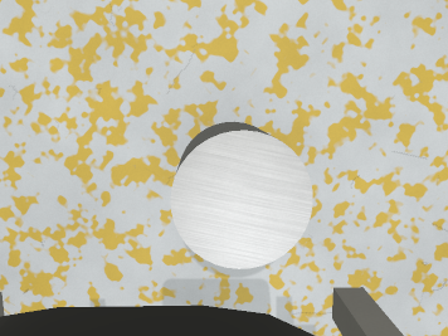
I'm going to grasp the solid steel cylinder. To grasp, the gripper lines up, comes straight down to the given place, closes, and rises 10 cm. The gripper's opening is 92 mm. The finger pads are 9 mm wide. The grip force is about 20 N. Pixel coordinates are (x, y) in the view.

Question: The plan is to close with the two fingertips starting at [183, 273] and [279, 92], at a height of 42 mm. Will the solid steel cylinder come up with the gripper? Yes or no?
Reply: Yes
